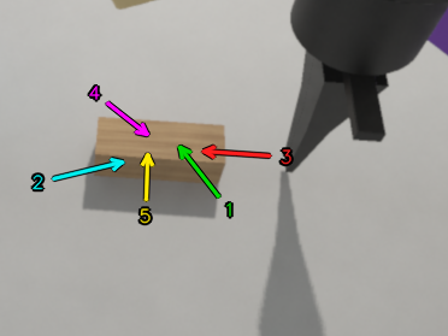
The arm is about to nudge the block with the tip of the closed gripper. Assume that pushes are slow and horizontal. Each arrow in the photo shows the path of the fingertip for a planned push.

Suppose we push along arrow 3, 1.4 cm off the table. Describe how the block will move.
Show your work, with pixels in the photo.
The push goes from (269, 155) to (204, 151).
In the photo, it goes mostly left.
The center of mass is at (158, 150).
The push's line passes through the center of mass.
Pushing left, through the center of mass, slides it with almost no turn.
Answer: It slides along with almost no turn.
